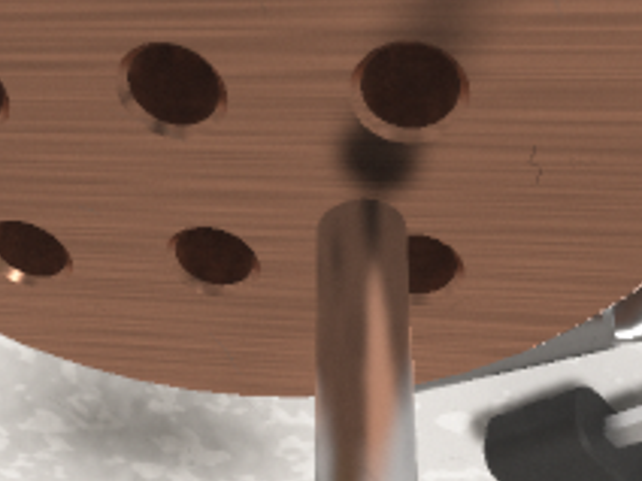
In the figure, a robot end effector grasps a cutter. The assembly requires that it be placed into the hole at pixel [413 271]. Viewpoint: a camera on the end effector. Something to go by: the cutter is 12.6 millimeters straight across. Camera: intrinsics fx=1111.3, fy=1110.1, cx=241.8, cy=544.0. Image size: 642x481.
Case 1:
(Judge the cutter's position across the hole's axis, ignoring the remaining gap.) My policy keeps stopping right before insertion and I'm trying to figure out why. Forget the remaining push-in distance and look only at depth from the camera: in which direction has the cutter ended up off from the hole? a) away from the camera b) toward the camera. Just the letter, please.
b
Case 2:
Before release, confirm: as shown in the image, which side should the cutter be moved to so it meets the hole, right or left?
Right
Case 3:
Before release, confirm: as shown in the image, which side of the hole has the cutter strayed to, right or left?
Left
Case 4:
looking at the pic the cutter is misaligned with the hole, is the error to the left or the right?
to the left
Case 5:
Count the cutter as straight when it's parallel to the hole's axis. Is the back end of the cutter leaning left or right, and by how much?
Right, 9°
